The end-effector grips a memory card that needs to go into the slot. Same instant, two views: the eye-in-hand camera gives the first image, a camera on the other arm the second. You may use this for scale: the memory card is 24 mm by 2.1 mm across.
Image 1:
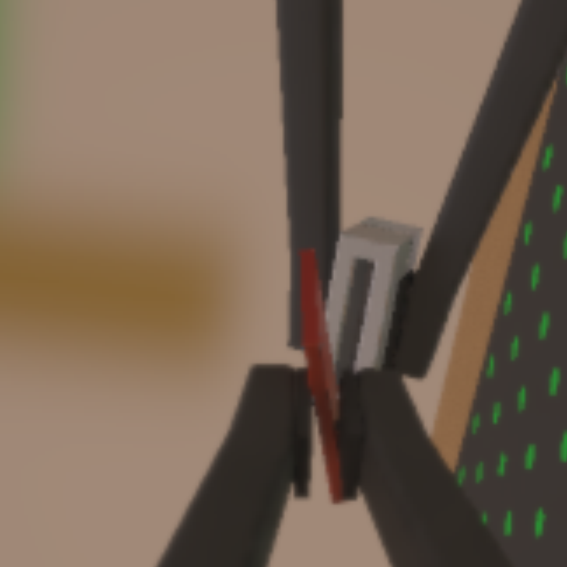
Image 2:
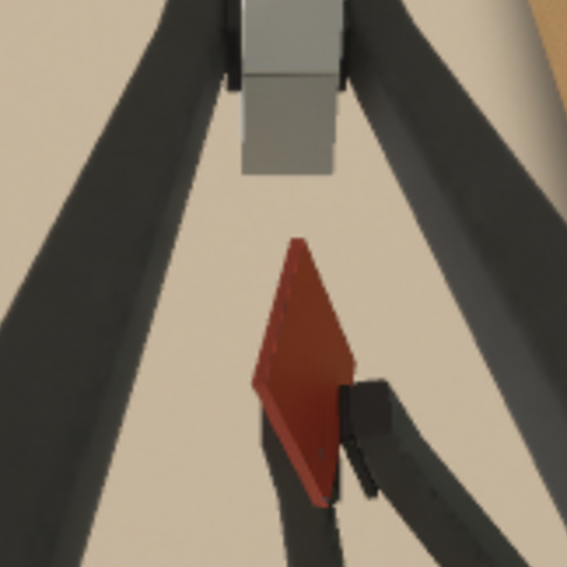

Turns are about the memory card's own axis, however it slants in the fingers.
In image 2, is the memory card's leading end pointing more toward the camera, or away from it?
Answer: toward

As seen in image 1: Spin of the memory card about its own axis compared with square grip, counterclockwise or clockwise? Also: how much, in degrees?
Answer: 13 deg counterclockwise

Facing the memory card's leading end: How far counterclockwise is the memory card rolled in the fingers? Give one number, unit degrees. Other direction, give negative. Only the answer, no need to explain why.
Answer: -13

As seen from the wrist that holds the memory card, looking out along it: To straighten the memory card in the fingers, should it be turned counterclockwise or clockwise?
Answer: clockwise
